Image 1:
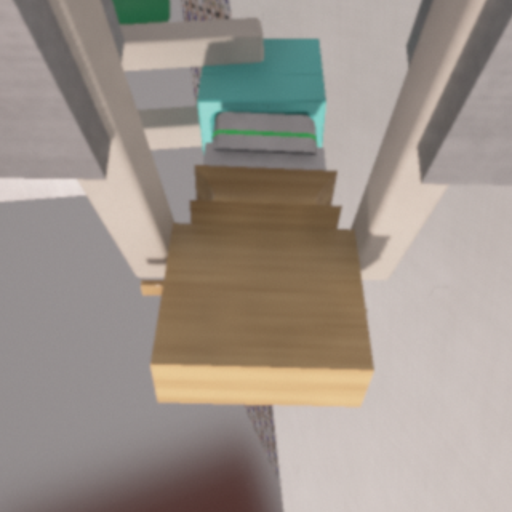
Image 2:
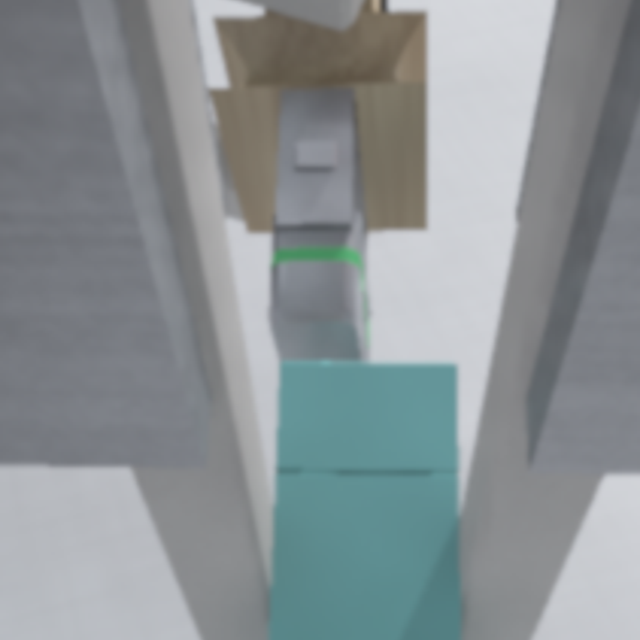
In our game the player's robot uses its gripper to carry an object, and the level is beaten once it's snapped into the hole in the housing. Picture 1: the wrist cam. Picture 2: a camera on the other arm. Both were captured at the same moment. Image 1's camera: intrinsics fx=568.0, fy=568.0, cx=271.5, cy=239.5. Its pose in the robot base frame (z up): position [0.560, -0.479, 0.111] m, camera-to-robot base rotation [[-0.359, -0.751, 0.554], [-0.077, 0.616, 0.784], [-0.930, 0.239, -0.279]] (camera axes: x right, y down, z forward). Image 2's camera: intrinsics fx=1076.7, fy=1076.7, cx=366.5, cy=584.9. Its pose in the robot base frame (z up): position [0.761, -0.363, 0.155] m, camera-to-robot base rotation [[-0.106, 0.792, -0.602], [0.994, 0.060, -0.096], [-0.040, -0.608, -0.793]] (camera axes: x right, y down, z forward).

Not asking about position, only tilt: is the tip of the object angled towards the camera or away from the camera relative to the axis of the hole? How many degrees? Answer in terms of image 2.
0°
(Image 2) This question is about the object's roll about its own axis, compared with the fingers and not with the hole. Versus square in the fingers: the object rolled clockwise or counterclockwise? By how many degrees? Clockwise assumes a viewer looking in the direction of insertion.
2° clockwise
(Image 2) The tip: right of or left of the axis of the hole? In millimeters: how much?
5.7 mm left
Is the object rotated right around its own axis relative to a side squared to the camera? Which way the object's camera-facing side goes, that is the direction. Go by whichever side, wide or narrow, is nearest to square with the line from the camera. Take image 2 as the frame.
no
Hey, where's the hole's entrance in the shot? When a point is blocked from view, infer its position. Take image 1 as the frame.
(262, 130)
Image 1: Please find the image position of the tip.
(264, 130)
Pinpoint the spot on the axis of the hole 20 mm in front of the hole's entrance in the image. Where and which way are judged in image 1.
(261, 179)
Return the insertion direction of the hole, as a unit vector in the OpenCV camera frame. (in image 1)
[0.00, -0.74, 0.67]
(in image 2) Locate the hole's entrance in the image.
(368, 427)
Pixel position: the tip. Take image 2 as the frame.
(322, 372)
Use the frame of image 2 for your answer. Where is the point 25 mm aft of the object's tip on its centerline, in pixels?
(327, 196)
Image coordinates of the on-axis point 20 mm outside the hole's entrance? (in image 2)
(370, 279)
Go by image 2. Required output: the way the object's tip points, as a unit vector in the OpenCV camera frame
[-0.01, 0.96, -0.28]
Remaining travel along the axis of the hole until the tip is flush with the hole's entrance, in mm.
7.6 mm
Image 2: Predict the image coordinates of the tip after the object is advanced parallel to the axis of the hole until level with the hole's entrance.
(321, 429)
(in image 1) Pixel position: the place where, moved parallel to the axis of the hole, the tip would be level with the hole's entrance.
(264, 112)
